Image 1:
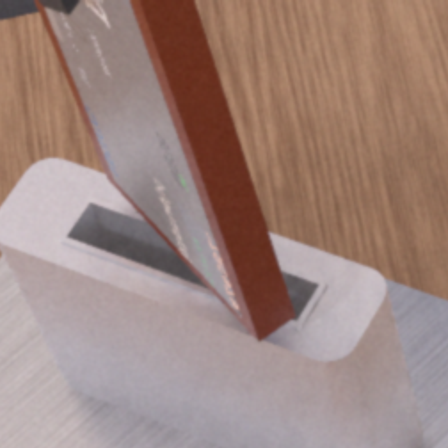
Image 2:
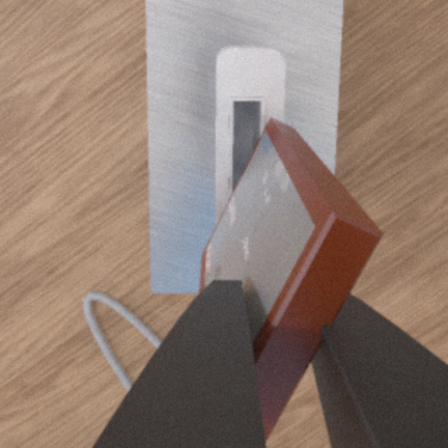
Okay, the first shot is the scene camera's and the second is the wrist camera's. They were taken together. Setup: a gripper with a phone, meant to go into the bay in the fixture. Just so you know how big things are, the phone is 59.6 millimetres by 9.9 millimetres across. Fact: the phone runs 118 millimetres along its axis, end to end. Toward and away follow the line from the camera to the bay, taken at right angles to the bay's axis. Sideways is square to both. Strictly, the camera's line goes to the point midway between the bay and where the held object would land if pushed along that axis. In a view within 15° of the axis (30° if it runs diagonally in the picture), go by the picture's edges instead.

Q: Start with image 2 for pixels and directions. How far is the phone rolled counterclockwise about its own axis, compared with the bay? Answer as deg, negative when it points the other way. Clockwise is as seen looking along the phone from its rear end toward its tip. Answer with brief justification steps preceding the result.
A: Across its tip, its midline runs from (237, 187) to (256, 196)
Matched to the bay, that would run from (235, 192) to (257, 192)
So it's rolled about 25° clockwise
=> -25
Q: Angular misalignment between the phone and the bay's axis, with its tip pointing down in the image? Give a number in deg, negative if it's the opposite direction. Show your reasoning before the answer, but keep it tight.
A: Tip at (246, 192)
50 mm back along its center line: (255, 237)
If it were straight, that would be at (255, 237)
The difference has a component of 0.0 px down in the image
At about 3.22 px/mm, that's 0.0 / 3.22 = 0.0 mm
Its rear end leans asin(0.0 / 50) = 0° that way
=> 0
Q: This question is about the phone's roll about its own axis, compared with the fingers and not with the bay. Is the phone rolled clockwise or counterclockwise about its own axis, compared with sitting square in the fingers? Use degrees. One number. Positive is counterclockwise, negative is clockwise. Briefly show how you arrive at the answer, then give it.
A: Across its tip, its midline runs from (237, 187) to (256, 196)
Square in the fingers, that would run from (235, 192) to (257, 192)
So it's rolled about 25° clockwise
=> -25
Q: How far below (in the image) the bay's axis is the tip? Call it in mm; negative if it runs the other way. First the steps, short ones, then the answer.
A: Tip at (246, 192), bay at (245, 178)
Gap along the axis ≈ 6.5 mm
Pushed straight in, it lands at (246, 187)
Its miss has a component of 9.7 px down in the image
Scale that way ≈ 2.48 px/mm
Offset = 9.7 / 2.48 = 3.9 mm
=> +3.9
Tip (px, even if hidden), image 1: (200, 248)
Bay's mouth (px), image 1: (191, 260)
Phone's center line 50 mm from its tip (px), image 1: (147, 104)
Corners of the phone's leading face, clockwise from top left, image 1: (113, 181), (143, 161), (291, 318), (260, 340)
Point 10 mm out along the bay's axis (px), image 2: (247, 184)
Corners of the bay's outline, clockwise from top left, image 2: (233, 100), (261, 101), (257, 251), (231, 251)
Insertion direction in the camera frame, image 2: [0.00, -0.20, 0.98]
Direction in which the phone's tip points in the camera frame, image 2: [0.00, -0.20, 0.98]
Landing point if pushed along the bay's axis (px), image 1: (206, 265)
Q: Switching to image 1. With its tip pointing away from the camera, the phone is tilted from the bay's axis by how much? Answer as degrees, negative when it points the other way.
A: 0
